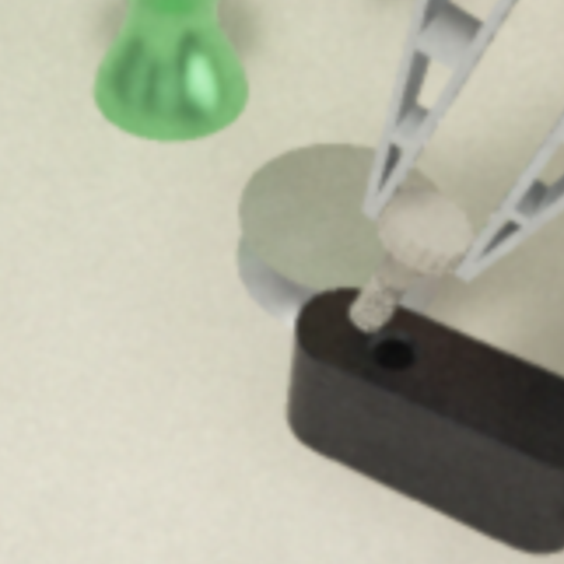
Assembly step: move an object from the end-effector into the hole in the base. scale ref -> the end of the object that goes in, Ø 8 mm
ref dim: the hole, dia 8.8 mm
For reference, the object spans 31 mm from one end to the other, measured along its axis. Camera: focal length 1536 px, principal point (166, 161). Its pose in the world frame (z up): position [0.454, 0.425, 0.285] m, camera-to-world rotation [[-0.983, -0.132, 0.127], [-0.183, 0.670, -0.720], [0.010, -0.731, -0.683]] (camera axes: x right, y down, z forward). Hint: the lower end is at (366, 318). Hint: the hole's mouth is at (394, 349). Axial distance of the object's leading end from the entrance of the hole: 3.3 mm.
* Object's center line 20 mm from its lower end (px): (407, 257)
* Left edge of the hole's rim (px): (374, 346)
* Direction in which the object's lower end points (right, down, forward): [-0.34, 0.70, 0.63]
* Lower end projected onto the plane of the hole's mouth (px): (364, 328)
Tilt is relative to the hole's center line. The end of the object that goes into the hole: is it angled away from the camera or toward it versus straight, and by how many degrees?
Toward the camera, 5.7°
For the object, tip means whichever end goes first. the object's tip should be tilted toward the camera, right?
no
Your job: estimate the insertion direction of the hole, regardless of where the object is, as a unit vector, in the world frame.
[0.00, 0.00, -1.00]
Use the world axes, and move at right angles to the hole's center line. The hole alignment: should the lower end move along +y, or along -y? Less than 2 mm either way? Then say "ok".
+y
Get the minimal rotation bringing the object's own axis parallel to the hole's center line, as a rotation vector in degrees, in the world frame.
[-5, 19, 0]
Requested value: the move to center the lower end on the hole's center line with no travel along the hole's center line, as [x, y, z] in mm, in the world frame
[-6.8, 4.7, 0.0]
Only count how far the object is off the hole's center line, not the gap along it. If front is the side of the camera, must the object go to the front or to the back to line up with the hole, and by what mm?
To the front, 4.5 mm.
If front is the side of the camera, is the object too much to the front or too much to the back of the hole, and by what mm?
Too much to the back, 4.5 mm.
